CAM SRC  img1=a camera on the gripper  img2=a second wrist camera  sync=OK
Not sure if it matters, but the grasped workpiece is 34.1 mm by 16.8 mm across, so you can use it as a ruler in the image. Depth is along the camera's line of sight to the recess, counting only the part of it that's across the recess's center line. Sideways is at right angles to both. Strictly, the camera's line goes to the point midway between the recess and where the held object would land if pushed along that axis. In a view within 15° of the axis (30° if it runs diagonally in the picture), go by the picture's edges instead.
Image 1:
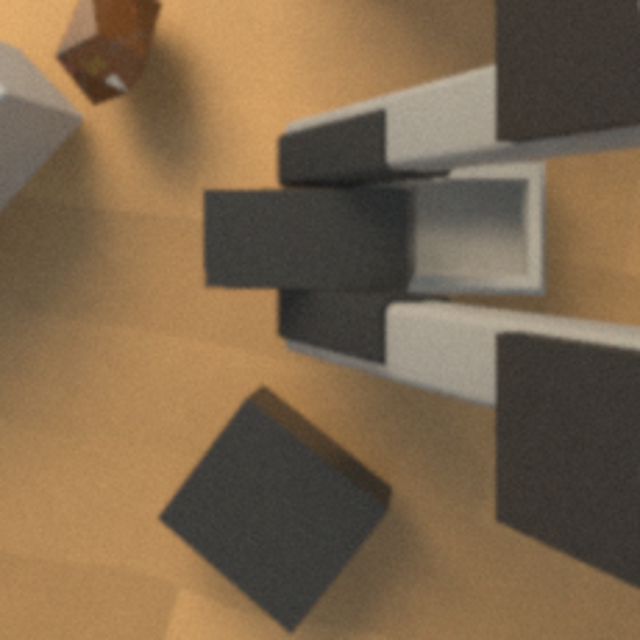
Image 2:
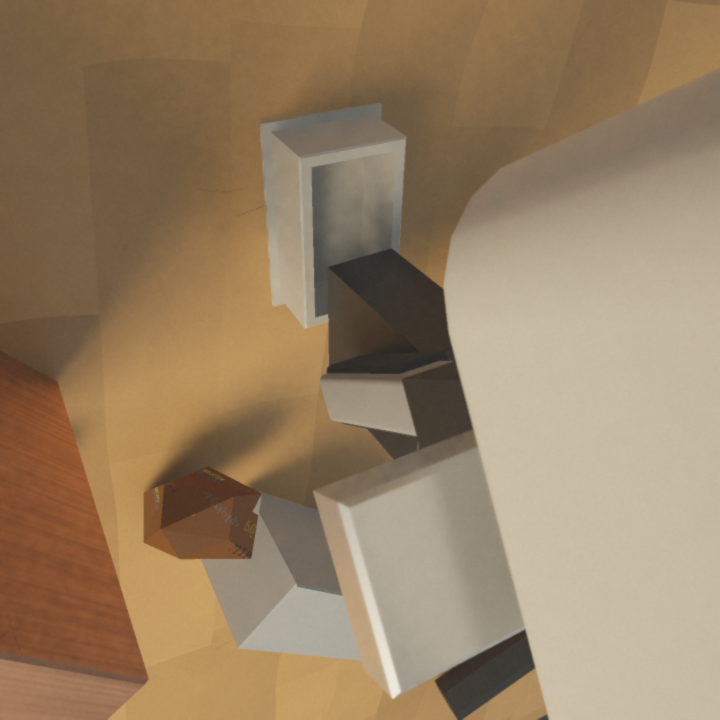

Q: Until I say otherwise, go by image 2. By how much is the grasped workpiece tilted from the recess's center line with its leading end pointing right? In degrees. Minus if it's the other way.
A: -3

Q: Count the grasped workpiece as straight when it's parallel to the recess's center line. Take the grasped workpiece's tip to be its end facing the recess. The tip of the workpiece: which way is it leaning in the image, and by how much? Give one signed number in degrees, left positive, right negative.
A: 3°

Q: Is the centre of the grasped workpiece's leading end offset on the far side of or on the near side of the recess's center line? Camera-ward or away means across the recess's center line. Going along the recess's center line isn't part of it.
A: far side

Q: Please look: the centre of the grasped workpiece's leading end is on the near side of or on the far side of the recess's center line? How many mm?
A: 17 mm to the far side

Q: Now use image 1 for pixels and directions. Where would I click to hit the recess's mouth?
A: (433, 227)

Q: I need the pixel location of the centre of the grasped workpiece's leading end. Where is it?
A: (332, 228)

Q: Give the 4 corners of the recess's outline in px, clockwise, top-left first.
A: (343, 180), (528, 177), (528, 277), (343, 274)

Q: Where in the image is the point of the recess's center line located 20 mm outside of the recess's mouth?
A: (431, 226)

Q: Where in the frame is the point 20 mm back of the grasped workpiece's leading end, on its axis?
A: (318, 233)

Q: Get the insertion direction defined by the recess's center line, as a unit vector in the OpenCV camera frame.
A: [0.23, 0.02, 0.97]

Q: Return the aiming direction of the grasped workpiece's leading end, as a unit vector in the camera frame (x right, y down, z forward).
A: [0.23, -0.04, 0.97]

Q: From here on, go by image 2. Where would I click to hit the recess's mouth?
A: (353, 238)

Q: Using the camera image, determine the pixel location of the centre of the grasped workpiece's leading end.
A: (358, 319)

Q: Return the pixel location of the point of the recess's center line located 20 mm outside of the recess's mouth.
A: (398, 281)

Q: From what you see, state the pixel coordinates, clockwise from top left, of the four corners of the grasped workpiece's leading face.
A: (326, 266), (390, 247), (385, 363), (328, 385)

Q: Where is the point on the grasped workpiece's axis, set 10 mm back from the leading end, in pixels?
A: (381, 340)

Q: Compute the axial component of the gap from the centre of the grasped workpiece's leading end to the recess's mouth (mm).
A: 3

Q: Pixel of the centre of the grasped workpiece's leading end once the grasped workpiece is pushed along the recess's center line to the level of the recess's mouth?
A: (353, 313)

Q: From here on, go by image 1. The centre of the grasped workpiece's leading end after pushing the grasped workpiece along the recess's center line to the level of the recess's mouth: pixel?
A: (334, 228)

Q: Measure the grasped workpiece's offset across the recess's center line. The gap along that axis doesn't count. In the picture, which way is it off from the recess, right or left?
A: left

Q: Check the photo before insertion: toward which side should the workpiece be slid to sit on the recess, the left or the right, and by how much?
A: The right, 20 mm
